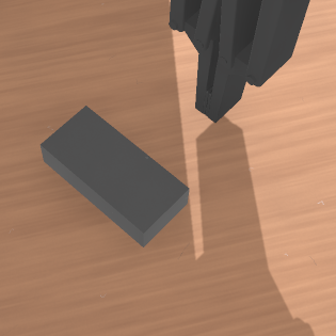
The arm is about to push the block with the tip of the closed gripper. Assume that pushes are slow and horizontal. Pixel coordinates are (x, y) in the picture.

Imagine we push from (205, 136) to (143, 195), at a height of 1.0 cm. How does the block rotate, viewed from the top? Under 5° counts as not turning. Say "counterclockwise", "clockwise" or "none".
clockwise
